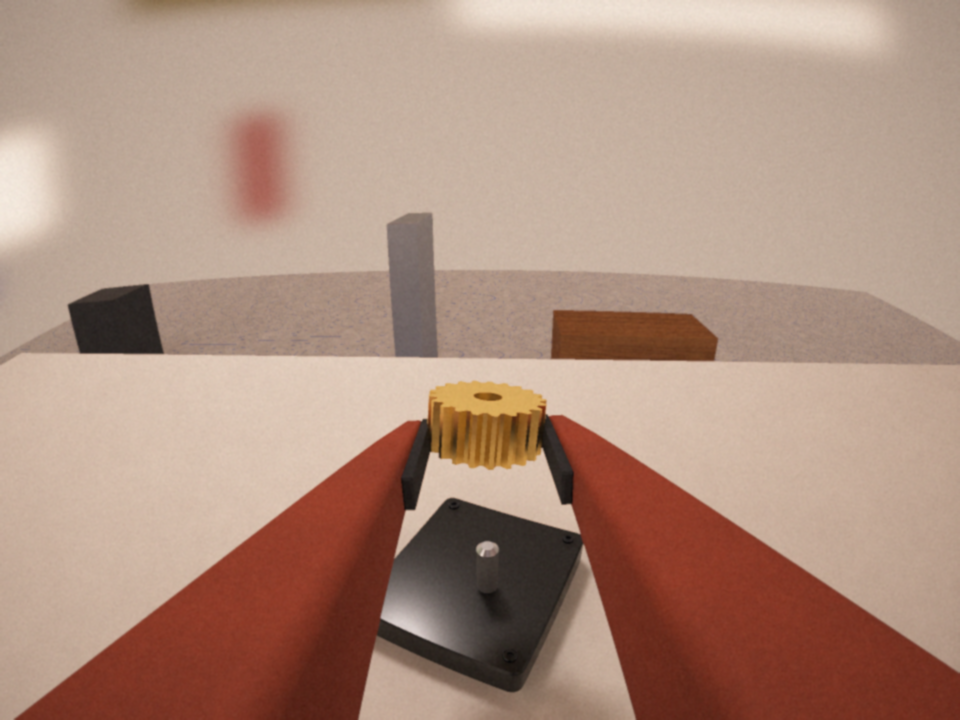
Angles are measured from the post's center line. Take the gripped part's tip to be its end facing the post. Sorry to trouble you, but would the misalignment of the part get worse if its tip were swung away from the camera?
No

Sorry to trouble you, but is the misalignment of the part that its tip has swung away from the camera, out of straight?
No

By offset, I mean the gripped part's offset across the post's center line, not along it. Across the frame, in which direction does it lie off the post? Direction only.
left

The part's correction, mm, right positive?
1 mm

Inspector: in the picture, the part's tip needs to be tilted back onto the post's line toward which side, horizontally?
Right

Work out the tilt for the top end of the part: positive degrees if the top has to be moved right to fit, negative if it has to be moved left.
-4°
